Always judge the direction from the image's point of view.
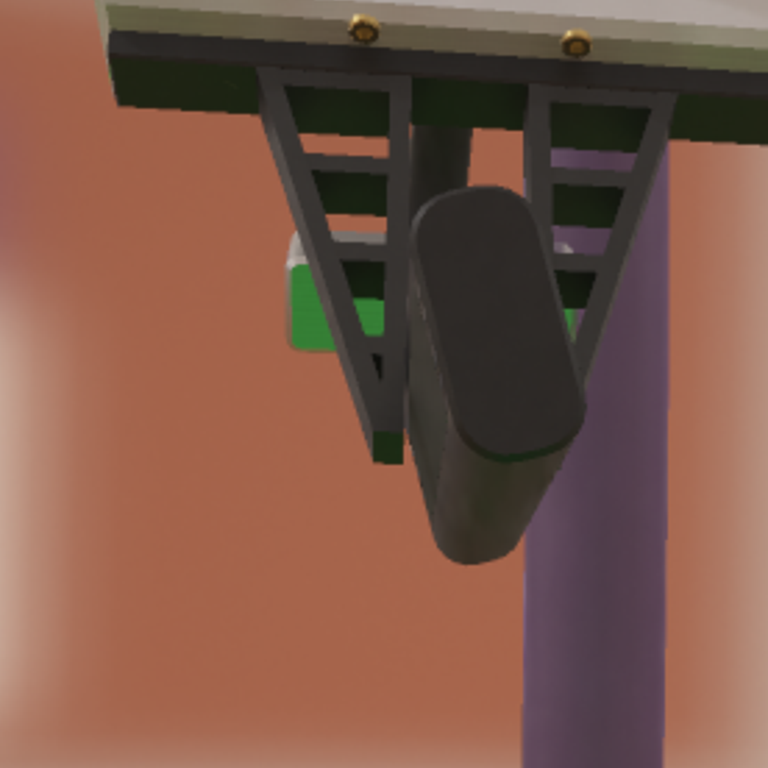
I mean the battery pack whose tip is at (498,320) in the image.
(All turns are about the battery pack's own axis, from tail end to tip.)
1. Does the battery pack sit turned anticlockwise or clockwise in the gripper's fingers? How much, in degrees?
15° anticlockwise
